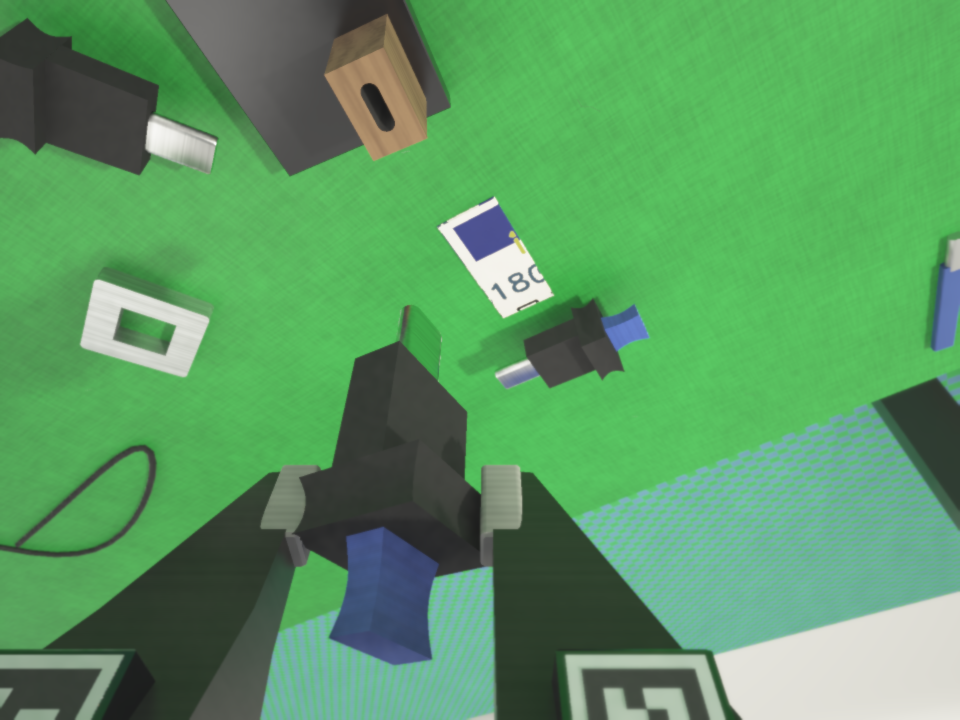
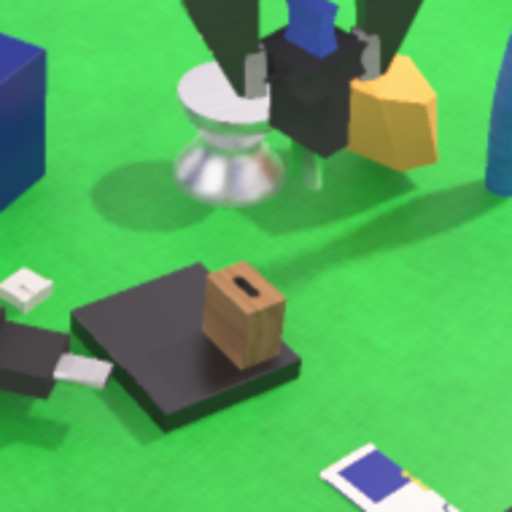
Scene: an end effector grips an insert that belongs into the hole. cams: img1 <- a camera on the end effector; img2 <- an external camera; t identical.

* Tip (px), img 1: (421, 323)
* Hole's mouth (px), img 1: (378, 108)
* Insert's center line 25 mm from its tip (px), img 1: (411, 412)
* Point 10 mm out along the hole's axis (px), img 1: (376, 124)
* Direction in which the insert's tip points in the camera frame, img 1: [0.01, -0.75, 0.66]
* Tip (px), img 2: (306, 180)
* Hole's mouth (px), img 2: (246, 286)
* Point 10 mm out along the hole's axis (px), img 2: (248, 265)
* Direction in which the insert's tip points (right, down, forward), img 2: [0.08, 0.73, 0.68]
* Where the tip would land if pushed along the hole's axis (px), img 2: (288, 324)
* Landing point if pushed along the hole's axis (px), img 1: (420, 182)
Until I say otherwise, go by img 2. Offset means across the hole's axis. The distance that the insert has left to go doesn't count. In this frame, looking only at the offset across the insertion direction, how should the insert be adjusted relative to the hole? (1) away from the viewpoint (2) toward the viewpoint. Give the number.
1
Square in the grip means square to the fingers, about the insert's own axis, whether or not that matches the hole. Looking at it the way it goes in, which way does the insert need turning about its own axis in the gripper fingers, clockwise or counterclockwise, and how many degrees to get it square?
29.0° clockwise
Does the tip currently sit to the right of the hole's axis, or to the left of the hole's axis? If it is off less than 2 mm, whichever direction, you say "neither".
Right
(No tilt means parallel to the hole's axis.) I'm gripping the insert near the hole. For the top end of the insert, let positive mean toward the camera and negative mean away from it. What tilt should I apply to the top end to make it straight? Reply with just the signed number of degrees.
-3.2
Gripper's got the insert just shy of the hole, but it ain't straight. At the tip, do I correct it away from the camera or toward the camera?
Toward
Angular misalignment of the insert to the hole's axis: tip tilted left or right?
Right
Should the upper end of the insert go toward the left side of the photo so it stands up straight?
No
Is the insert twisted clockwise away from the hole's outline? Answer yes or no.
No
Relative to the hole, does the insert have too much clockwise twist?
No.
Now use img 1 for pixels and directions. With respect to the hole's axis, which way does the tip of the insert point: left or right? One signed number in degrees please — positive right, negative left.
5.1
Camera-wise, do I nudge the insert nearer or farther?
nearer
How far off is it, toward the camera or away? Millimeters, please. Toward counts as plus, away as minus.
-21 mm
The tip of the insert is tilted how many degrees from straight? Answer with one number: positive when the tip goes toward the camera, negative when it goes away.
+2.3°
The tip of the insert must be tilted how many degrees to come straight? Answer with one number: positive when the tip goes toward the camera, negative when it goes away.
-2.3°
